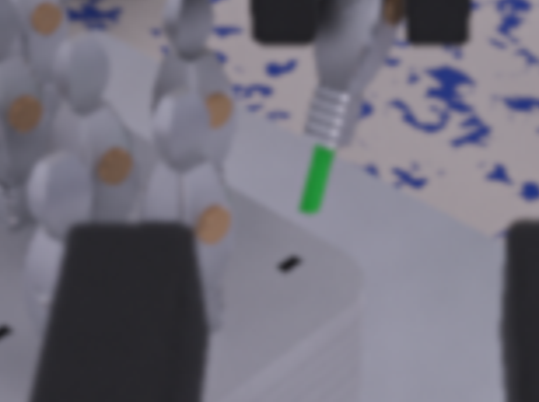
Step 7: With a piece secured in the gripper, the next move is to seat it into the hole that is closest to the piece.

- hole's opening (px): (289, 264)
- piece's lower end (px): (308, 212)
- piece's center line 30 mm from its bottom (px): (352, 44)
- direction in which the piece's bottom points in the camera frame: [-0.26, 0.94, 0.23]
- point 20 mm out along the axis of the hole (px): (288, 173)

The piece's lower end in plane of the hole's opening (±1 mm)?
no
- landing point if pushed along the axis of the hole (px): (308, 270)

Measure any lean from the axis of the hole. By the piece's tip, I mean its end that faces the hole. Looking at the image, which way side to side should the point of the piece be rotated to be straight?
Right

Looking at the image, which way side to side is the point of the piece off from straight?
Left

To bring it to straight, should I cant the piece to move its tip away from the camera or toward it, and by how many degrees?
Tip away from the camera, 23°

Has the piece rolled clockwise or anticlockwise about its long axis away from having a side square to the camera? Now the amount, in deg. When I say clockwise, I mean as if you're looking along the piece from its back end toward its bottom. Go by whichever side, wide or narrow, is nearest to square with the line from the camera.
Can't tell exactly from this view: probably between 53° clockwise and 1° anticlockwise. I'd look again from closer, or from another side.

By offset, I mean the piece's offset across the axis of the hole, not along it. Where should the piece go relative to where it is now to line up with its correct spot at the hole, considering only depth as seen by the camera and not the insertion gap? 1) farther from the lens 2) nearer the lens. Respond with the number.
1

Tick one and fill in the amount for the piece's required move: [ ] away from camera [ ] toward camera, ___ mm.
Away from camera, 1.7 mm

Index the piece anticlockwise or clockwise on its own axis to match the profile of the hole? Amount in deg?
Hard to tell from this view: somewhere between 48° clockwise and 6° anticlockwise. A closer look or another angle would help.
